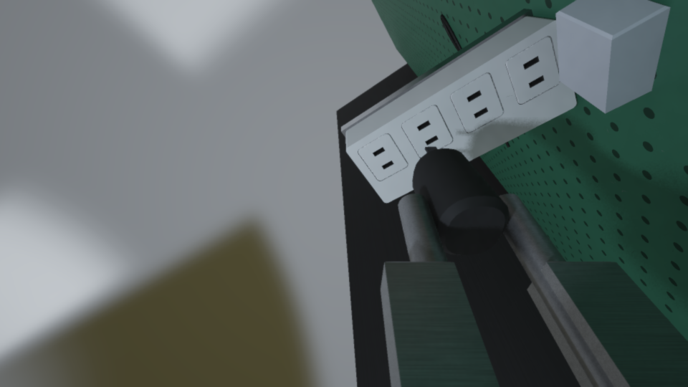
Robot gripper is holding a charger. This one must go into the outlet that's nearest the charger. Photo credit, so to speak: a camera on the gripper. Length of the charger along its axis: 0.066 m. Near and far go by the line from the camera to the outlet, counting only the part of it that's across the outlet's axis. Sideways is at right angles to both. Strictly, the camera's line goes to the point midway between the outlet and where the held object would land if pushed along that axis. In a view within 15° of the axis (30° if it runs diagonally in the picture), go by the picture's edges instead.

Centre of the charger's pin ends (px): [428, 157]
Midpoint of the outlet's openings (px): [427, 133]
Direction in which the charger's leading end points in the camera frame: [-0.03, -0.55, 0.83]
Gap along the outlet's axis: 31 mm
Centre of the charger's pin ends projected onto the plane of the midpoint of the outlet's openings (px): [417, 136]

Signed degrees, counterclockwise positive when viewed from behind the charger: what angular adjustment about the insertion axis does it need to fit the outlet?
+34

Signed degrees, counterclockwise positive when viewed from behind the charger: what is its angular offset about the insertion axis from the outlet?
-34

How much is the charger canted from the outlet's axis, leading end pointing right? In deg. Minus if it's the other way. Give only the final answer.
-2

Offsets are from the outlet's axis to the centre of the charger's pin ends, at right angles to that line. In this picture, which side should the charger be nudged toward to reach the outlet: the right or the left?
It should be nudged toward the right.

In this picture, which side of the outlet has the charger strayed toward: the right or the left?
It has strayed toward the left.

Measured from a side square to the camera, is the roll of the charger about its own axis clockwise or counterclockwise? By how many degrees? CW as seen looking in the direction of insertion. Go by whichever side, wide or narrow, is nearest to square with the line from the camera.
36 degrees clockwise
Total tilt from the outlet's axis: 2 degrees
